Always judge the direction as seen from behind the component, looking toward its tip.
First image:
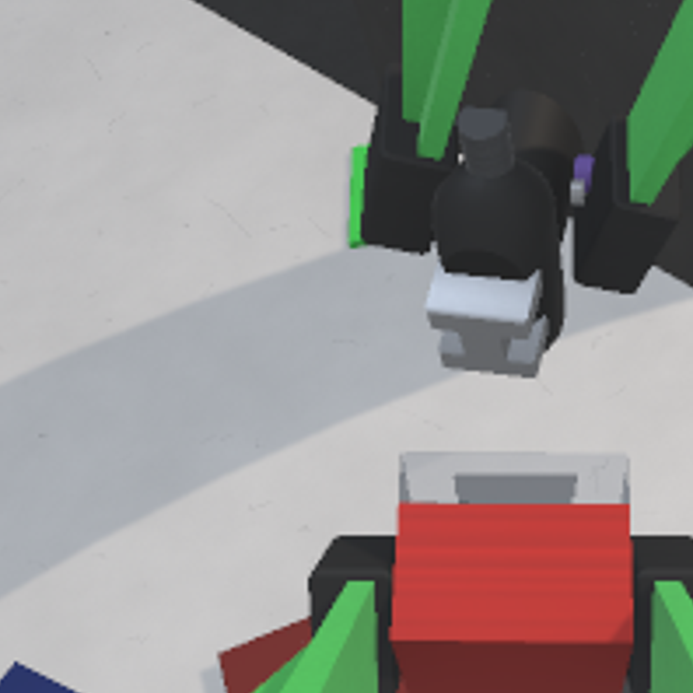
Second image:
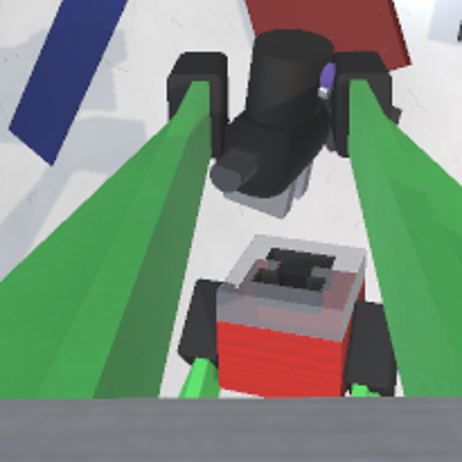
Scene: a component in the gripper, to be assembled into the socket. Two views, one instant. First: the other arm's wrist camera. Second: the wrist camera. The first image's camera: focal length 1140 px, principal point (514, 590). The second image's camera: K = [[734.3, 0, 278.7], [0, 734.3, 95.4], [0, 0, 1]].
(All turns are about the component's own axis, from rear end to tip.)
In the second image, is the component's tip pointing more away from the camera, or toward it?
away
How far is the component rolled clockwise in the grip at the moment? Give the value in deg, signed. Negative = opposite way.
+23
